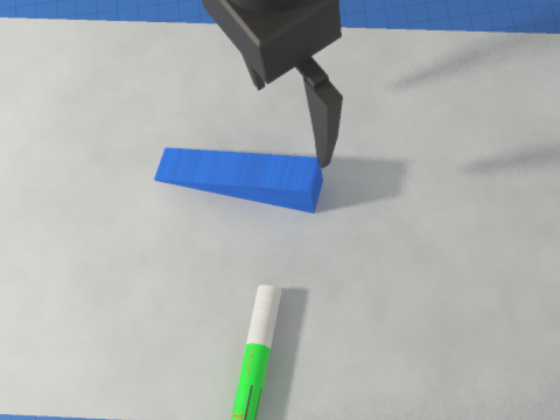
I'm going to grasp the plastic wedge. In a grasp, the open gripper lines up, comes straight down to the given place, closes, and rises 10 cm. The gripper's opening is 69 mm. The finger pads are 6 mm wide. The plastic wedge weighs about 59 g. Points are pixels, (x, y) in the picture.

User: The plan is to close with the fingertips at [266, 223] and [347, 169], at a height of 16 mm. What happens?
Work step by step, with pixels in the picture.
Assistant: Way in: clear.
The fingers overlap it by 22 mm from their tips.
They meet a corner or a slope.
That's too steep for friction to hold.
Answer: It slips out as the fingers close.
